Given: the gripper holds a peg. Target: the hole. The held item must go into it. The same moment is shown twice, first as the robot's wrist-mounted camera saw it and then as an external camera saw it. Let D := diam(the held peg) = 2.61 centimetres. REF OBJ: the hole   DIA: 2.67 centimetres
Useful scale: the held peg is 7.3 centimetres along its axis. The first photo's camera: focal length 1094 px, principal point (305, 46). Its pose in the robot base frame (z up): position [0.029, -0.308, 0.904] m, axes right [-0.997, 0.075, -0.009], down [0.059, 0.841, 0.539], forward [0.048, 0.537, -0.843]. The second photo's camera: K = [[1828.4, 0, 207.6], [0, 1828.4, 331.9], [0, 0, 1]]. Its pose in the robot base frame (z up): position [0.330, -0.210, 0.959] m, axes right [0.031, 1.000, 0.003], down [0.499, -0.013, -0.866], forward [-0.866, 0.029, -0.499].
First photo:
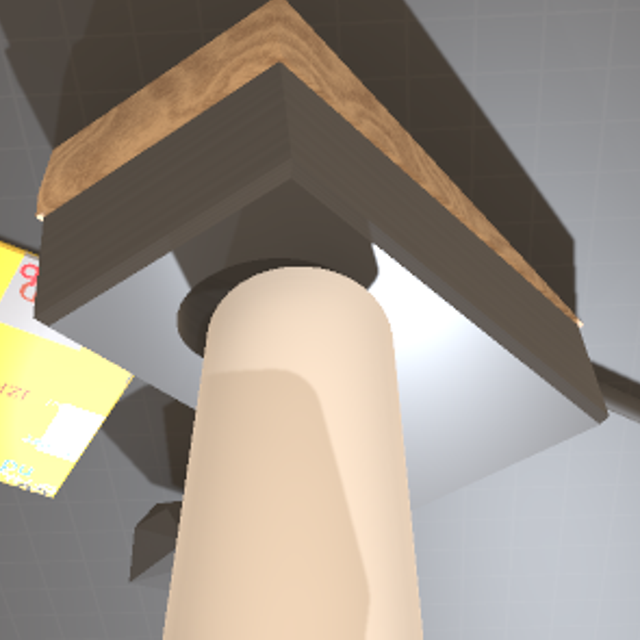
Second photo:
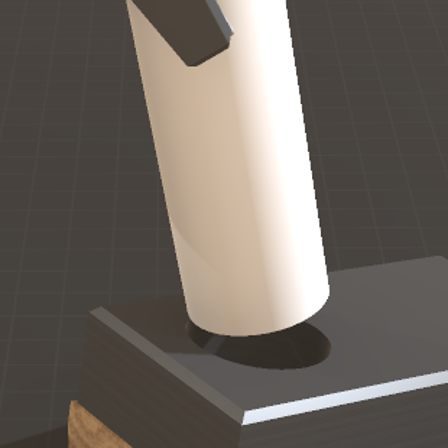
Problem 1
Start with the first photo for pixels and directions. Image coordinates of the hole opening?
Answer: (269, 317)
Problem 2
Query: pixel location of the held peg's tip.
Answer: (300, 344)
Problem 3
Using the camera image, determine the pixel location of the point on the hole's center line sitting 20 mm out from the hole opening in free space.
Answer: (281, 445)
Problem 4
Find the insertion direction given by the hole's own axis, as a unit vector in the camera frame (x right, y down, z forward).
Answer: [-0.10, -0.65, 0.76]
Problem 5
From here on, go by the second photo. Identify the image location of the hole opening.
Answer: (258, 336)
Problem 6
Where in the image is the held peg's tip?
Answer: (258, 298)
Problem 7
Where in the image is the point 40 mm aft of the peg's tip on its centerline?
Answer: (222, 96)
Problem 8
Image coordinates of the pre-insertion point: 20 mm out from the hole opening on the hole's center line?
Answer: (276, 234)
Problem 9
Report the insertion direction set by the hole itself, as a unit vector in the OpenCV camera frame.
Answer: [-0.14, 0.90, 0.40]
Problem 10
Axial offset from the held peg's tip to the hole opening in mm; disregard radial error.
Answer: 6 mm
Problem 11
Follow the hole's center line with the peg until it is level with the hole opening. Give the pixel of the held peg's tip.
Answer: (253, 327)
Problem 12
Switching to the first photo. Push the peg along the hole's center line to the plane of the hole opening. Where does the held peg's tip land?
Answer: (296, 310)
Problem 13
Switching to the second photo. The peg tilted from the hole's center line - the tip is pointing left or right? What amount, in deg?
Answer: right, 17°
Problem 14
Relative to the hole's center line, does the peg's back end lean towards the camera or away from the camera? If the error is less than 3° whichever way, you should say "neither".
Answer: towards
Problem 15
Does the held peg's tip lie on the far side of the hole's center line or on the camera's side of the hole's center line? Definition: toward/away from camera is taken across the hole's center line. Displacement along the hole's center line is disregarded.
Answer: far side
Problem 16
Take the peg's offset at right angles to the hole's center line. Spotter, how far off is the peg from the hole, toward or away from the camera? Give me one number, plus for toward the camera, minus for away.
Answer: -4 mm
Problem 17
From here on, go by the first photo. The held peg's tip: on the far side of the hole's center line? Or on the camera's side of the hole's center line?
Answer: camera's side
